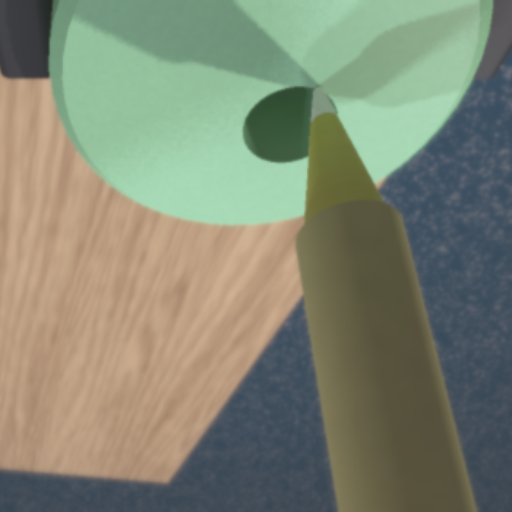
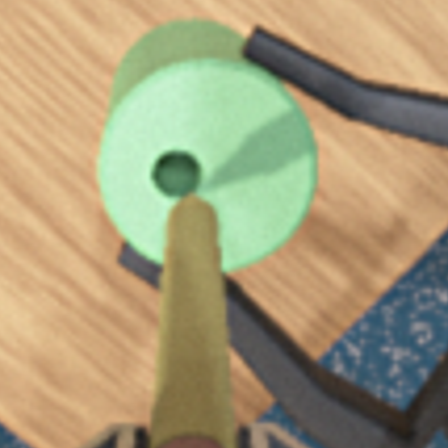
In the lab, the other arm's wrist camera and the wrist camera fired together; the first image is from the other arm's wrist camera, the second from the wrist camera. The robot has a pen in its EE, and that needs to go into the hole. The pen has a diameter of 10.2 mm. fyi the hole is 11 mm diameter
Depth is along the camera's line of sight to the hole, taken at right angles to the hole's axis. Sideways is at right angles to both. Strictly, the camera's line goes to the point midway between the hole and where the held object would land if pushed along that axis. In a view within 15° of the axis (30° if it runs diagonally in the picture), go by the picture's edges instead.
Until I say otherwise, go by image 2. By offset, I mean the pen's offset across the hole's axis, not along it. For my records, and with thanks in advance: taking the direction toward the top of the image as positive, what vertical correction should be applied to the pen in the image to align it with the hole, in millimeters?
+4.4 mm
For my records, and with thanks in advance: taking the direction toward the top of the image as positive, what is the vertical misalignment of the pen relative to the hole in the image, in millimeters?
-4.4 mm
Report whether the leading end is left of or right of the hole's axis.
Right
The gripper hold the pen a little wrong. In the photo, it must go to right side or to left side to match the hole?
Left side
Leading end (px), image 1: [318, 90]
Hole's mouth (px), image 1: [289, 126]
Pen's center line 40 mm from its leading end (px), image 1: [384, 413]
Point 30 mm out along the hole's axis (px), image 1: [323, 339]
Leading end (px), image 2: [192, 194]
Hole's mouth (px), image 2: [177, 174]
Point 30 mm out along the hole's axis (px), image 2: [181, 213]
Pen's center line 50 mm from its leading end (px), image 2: [192, 270]
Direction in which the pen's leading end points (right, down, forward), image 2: [0.00, -0.27, 0.96]
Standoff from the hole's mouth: 0.2 mm
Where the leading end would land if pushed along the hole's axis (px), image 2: [192, 194]
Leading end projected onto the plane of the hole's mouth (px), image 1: [317, 89]
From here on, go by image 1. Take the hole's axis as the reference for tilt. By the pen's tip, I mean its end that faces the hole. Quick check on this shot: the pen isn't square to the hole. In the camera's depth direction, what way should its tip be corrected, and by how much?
Away from the camera, 2°
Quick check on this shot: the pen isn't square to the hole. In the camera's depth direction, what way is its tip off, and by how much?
Toward the camera, 2°
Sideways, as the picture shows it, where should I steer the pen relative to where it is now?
Further left
